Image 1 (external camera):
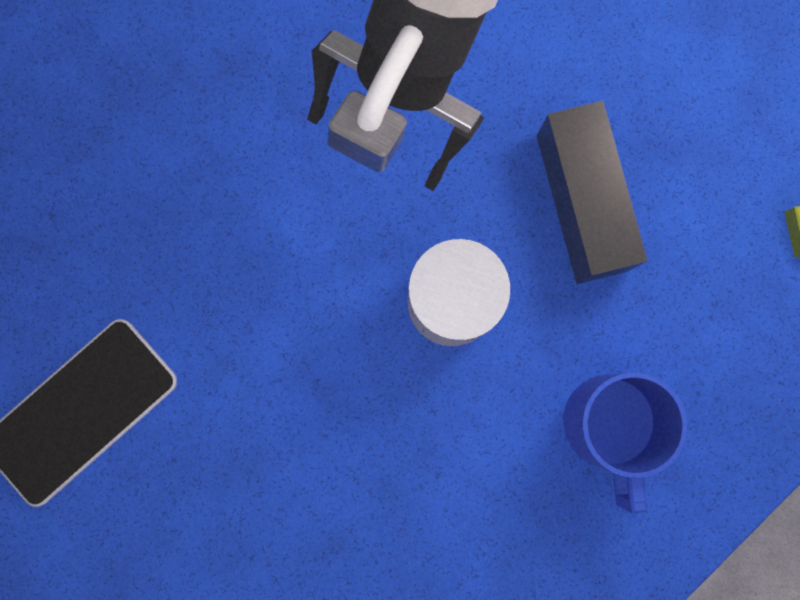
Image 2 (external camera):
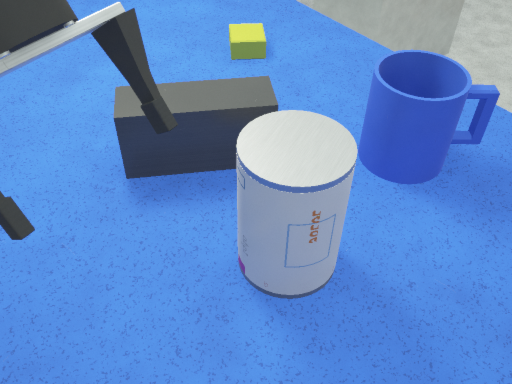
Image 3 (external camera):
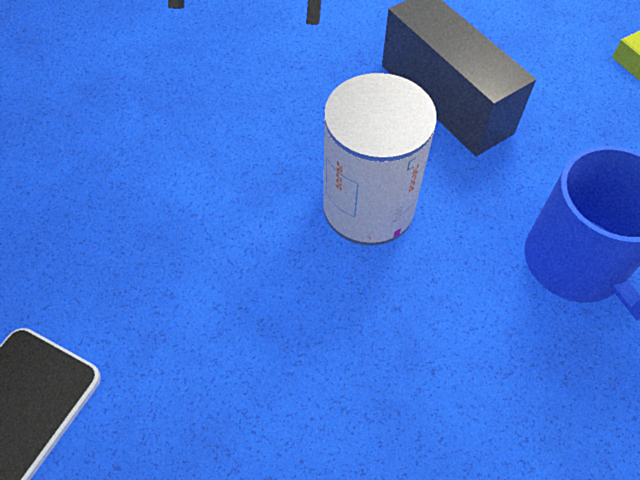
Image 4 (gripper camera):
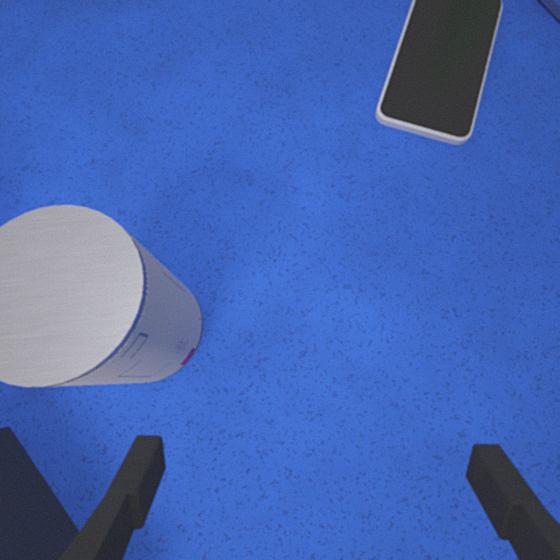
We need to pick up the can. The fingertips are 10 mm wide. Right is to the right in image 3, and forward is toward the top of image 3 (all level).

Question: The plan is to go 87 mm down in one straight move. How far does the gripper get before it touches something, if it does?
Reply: All the way
